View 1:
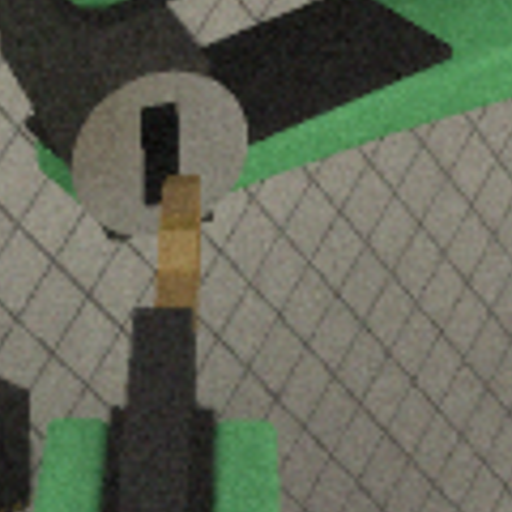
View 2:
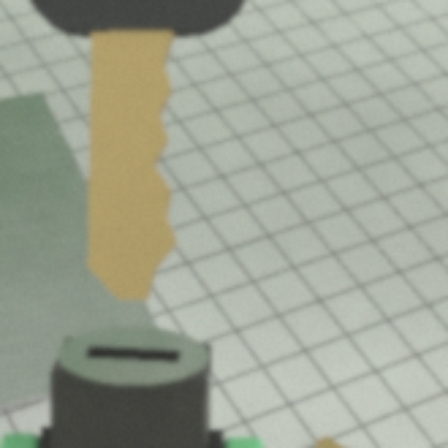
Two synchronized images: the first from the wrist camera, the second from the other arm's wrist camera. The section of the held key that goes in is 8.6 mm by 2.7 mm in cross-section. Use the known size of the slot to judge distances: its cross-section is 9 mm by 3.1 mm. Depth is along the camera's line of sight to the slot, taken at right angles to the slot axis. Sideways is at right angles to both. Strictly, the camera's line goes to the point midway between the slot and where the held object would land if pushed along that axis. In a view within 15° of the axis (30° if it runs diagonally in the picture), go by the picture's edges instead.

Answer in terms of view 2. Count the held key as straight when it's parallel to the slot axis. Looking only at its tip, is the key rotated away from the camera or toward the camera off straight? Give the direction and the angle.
Toward the camera, 21°
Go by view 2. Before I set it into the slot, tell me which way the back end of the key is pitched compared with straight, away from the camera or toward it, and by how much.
Away from the camera by 21°
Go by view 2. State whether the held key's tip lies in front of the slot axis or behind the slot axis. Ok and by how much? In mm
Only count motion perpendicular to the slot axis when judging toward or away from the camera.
0.0 mm
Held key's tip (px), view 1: (183,189)
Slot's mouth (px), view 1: (160,154)
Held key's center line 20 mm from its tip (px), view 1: (173,353)
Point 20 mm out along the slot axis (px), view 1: (250,291)
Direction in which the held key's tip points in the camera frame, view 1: [0.07, -0.42, 0.90]
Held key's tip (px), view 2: (133,300)
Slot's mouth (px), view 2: (133,354)
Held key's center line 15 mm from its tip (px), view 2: (135,143)
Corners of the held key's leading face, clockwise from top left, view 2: (118,299), (145,299), (148,300), (121,300)
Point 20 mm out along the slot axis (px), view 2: (135,152)
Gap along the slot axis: 5.5 mm
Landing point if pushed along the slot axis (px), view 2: (133,354)
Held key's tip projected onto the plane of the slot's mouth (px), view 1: (160,154)
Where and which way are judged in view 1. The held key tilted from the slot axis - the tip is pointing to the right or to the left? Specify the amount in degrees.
20° right
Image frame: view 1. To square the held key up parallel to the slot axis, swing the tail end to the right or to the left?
Right
